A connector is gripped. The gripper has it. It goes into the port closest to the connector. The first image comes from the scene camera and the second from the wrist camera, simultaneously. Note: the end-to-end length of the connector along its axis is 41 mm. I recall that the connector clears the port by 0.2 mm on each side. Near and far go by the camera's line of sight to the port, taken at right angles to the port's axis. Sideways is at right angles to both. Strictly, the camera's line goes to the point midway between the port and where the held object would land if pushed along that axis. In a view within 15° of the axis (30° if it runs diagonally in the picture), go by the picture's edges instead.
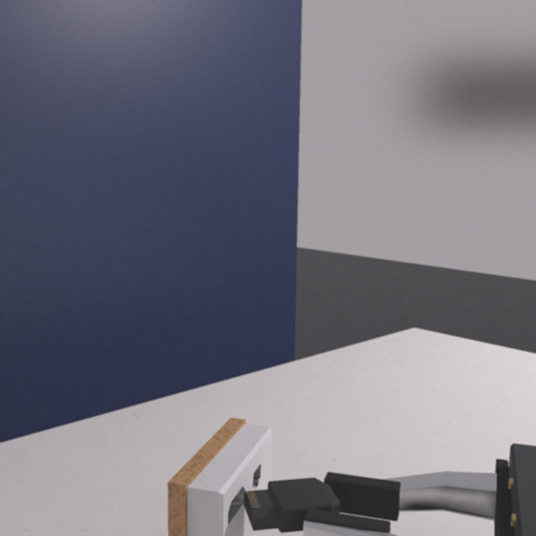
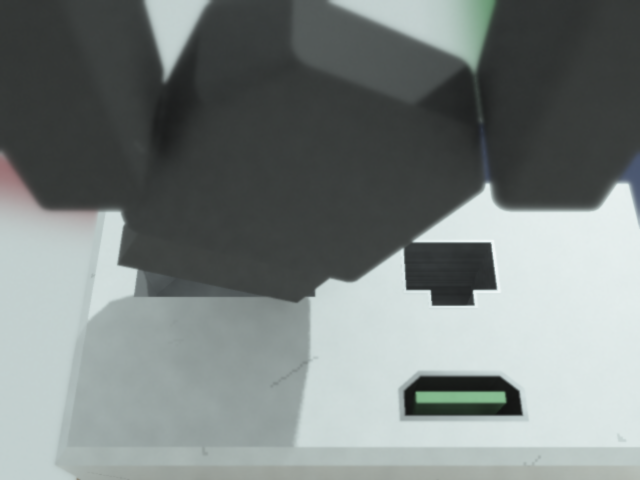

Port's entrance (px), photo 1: (236, 503)
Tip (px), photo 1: (248, 508)
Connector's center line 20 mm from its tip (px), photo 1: (290, 504)
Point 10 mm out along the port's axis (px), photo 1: (257, 506)
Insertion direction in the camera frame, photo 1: [-0.96, -0.06, 0.28]
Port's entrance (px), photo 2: (226, 266)
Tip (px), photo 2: (214, 254)
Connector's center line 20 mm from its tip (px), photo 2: (281, 180)
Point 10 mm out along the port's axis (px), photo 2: (217, 231)
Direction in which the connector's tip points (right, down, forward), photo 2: [-0.48, 0.41, 0.77]
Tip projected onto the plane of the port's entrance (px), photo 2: (219, 274)
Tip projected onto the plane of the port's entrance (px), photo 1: (236, 506)
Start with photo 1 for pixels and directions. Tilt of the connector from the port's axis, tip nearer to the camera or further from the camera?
Nearer
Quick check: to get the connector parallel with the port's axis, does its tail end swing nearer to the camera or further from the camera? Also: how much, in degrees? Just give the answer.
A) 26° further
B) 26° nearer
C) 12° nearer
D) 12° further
B
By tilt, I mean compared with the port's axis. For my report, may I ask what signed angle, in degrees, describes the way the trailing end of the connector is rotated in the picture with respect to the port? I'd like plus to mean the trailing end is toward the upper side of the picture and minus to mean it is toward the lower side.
+13°
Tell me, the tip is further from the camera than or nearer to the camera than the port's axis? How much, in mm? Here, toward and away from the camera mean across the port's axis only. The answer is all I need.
0.2 mm nearer
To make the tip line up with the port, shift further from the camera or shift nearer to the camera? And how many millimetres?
0.2 mm further
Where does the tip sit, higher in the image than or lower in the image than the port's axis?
Lower
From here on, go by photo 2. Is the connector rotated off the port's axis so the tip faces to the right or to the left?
Left
